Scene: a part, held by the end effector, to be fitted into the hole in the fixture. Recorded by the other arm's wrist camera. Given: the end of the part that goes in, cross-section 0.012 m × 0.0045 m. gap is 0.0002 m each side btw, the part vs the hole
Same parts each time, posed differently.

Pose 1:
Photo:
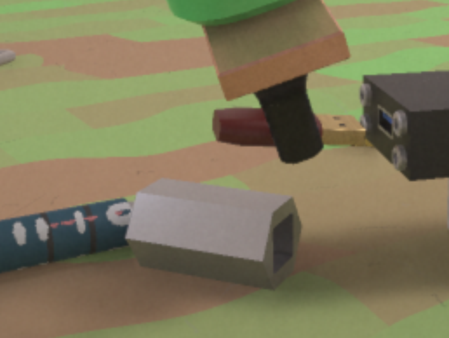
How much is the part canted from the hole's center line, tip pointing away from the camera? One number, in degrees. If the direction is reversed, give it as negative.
2.7

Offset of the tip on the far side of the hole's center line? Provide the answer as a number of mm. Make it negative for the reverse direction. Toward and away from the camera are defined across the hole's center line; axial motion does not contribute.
-4.2

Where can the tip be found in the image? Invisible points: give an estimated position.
(359, 130)

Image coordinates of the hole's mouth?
(385, 121)

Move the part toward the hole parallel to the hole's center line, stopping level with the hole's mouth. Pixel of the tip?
(390, 128)

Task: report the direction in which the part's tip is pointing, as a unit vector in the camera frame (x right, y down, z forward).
[0.95, 0.06, 0.30]

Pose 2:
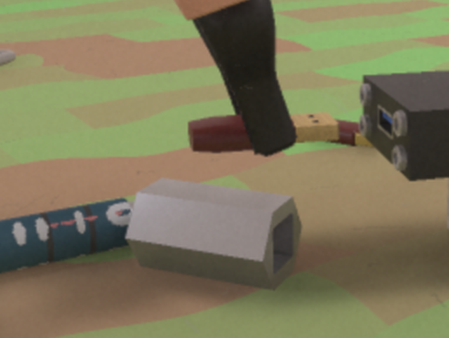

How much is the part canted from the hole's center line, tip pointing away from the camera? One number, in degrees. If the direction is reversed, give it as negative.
0.0

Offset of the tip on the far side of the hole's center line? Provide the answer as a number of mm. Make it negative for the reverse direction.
0.0

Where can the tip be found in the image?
(333, 125)

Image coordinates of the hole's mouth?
(385, 121)

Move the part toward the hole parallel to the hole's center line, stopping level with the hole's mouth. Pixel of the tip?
(385, 121)

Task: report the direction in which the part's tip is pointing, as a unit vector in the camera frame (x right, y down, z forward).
[0.96, -0.05, 0.27]

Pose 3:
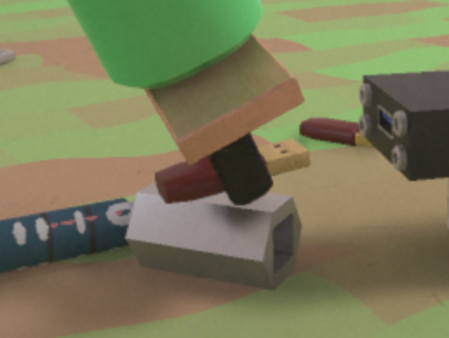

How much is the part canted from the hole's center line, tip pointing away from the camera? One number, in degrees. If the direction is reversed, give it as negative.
6.5

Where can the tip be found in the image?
(301, 151)

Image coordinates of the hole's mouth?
(385, 121)

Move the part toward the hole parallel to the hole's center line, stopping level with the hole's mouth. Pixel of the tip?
(386, 144)

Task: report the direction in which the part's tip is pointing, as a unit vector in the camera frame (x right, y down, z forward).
[0.90, -0.20, 0.38]

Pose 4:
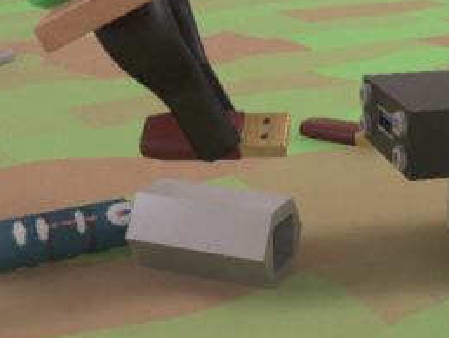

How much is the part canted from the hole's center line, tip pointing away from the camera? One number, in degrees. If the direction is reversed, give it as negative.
-19.8

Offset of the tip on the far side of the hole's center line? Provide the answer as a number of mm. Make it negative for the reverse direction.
-2.3

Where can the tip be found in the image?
(287, 134)

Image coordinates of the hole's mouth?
(385, 121)

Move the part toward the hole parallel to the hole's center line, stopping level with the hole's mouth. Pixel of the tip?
(388, 126)

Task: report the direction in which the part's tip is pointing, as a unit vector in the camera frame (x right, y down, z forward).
[1.00, -0.02, -0.08]
